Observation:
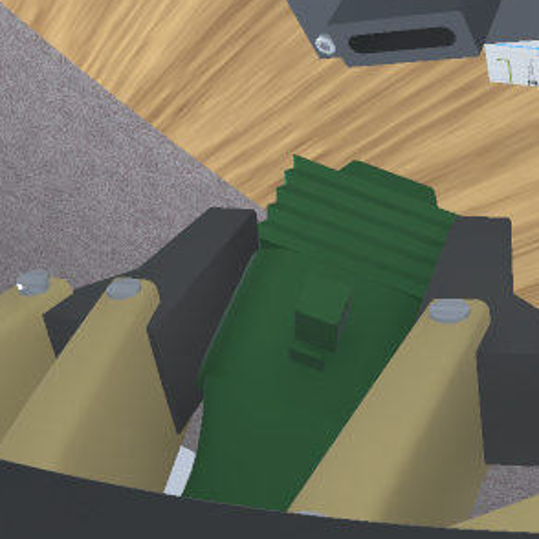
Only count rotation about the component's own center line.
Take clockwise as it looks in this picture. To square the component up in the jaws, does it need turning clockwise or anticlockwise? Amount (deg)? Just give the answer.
18 degrees anticlockwise

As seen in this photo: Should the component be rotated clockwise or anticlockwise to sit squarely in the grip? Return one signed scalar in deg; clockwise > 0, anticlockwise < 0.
-18

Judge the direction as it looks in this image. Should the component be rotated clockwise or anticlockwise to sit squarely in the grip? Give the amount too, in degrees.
18 degrees anticlockwise
